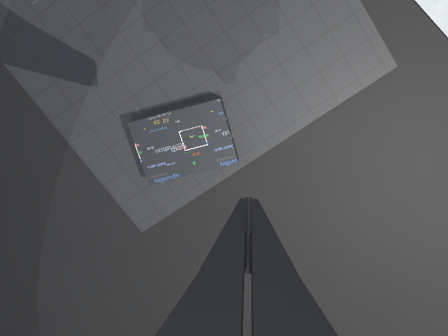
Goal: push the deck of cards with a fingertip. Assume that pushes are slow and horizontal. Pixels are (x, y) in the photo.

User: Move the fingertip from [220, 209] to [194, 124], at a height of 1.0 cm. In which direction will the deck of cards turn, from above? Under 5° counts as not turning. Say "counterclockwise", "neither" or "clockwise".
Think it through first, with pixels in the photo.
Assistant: In the photo, it goes mostly up.
The center of mass is at [185, 141].
The push's line passes right of the center of mass.
Pushing up, right of the center of mass, turns it counterclockwise.
Answer: counterclockwise
